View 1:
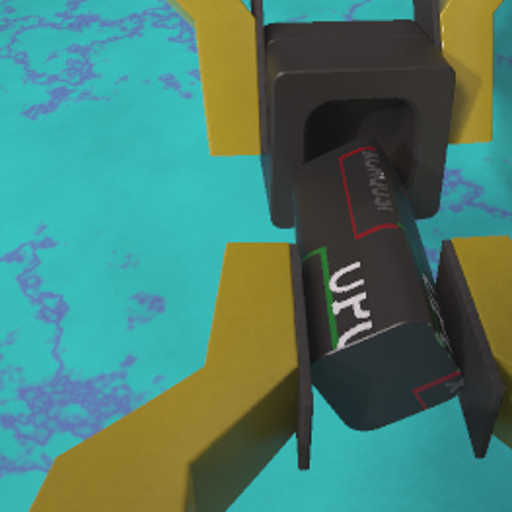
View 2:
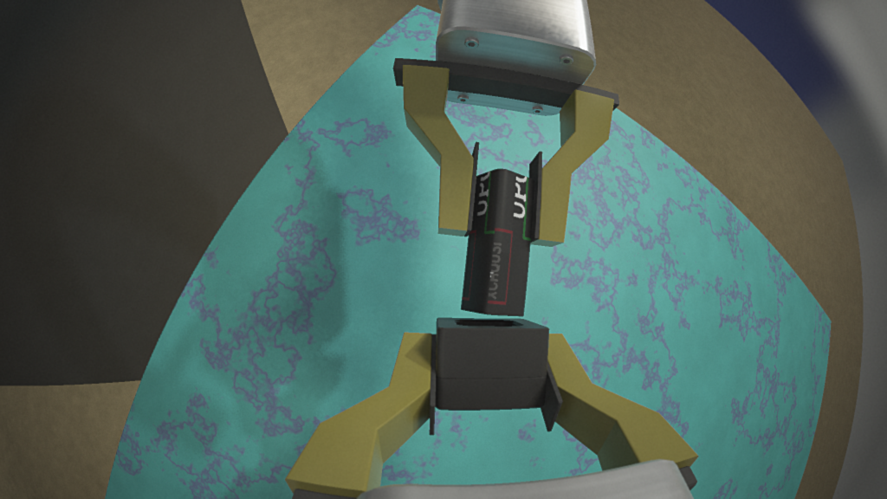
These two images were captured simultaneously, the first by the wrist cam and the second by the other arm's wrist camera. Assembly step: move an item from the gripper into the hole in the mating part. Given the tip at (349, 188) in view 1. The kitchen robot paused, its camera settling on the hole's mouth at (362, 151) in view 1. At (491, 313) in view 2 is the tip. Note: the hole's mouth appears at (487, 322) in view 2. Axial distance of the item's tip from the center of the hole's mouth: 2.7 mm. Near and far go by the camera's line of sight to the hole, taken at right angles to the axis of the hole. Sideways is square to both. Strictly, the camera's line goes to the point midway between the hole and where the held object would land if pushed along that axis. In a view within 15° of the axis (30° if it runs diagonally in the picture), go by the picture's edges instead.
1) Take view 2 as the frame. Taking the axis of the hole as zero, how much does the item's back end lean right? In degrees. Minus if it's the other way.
4
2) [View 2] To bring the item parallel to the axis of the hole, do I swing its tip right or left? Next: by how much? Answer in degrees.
Right, 4°
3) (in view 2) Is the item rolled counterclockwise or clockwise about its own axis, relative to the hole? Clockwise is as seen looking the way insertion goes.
Counterclockwise
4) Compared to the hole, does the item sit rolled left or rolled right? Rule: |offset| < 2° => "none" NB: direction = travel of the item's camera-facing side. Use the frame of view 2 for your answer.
Right
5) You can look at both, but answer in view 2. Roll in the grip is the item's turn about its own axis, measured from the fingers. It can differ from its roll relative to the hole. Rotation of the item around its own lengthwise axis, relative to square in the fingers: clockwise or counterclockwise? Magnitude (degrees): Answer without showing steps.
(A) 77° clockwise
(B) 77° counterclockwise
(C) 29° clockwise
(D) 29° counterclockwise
D
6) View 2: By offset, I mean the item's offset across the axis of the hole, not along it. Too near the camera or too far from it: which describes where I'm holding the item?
Too far from it.
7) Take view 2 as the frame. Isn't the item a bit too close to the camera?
No
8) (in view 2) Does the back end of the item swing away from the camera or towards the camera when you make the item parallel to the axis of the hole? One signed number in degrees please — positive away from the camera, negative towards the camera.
-1
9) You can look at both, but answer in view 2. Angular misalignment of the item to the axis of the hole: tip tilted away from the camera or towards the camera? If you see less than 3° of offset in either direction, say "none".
none
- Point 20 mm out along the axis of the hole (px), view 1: (387, 214)
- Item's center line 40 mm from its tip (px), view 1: (381, 343)
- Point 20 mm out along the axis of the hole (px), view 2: (488, 260)
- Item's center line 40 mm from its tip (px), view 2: (502, 198)
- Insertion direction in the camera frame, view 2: [-0.03, 0.99, -0.11]
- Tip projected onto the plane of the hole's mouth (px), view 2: (491, 320)
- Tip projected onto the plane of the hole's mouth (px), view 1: (346, 180)
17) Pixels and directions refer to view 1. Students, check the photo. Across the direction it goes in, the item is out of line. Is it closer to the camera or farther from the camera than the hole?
Farther
